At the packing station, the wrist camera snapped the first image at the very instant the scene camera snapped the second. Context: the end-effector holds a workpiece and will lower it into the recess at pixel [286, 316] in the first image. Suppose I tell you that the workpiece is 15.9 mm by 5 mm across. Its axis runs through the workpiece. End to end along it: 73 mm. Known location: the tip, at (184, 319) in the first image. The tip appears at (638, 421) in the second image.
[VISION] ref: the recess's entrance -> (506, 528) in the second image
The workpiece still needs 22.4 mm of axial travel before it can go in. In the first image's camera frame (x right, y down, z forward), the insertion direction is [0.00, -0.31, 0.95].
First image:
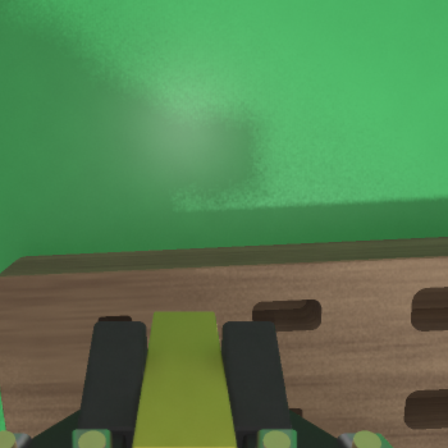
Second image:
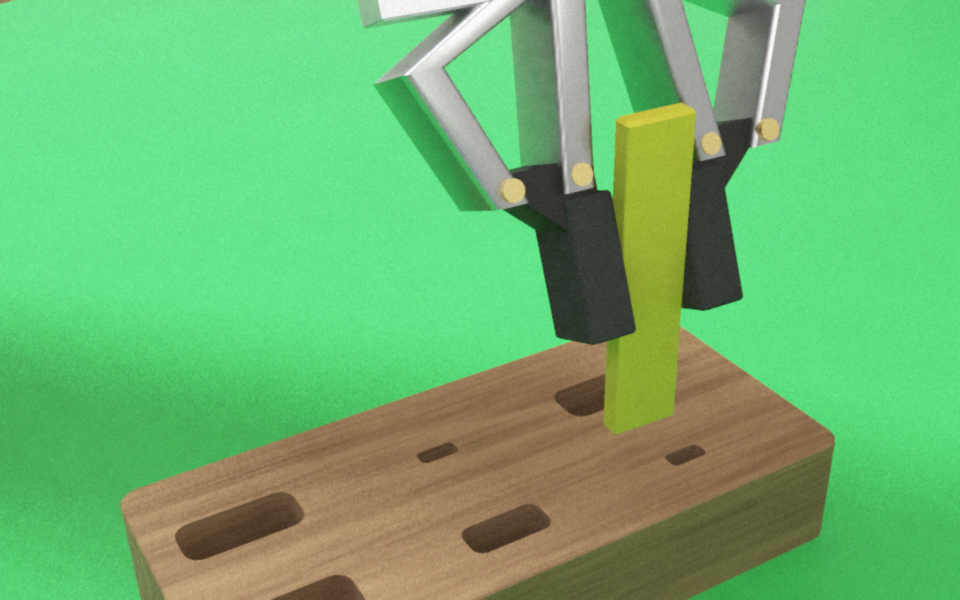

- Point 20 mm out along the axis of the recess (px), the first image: (298, 337)
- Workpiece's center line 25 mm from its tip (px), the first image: (184, 353)
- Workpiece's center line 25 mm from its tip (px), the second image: (644, 325)
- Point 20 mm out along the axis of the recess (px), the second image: (505, 457)
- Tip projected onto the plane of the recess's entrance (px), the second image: (633, 500)
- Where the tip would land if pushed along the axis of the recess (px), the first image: (184, 297)
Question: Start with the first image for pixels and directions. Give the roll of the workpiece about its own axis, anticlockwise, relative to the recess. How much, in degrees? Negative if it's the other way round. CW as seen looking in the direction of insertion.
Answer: -3
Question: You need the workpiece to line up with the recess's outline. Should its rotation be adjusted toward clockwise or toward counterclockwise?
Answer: It should be adjusted toward counterclockwise.
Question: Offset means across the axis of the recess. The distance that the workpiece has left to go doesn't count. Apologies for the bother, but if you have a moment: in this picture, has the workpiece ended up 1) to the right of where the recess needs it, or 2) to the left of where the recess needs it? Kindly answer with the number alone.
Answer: 2
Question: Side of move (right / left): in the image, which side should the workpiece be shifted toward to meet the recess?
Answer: Right
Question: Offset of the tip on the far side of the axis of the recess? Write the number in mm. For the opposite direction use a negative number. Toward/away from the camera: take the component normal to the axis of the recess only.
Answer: -14.4
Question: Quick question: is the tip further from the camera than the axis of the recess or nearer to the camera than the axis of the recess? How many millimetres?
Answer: Nearer, 14.4 mm
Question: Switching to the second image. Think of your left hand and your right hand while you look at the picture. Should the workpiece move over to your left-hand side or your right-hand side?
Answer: It should move over to the left-hand side.
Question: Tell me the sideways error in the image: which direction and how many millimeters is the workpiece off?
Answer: Right, 28.9 mm
